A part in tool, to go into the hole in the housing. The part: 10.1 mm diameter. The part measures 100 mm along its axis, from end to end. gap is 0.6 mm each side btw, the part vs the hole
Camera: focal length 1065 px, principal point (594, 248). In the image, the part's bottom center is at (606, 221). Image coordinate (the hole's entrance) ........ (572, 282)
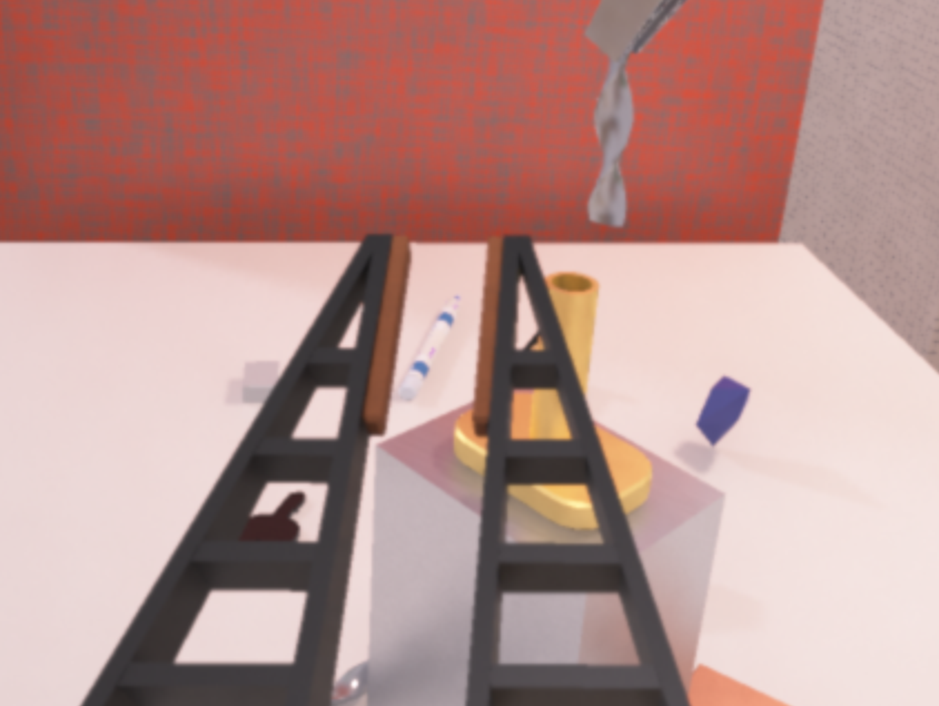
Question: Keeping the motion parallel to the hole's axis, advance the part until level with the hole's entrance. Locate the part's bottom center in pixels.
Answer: (600, 272)

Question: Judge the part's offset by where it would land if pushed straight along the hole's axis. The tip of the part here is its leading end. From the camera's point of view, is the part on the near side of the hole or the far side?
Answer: The far side.

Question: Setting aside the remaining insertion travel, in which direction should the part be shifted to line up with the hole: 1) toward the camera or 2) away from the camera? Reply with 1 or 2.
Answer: 1

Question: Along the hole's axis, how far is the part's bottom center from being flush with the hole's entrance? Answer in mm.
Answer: 15.1 mm

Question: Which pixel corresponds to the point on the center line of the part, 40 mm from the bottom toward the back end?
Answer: (616, 74)

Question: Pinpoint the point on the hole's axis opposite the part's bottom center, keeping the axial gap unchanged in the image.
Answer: (577, 230)

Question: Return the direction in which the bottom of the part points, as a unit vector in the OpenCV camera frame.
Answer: [-0.06, 0.93, 0.36]

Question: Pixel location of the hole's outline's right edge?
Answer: (592, 285)

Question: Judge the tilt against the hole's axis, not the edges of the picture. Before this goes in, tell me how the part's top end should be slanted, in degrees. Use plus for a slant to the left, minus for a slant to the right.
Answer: -3°

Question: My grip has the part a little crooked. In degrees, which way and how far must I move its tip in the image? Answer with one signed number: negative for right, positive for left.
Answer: 3°

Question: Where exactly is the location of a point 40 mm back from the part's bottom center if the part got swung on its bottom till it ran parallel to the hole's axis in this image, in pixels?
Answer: (623, 76)

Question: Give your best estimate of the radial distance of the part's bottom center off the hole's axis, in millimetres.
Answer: 11.4 mm
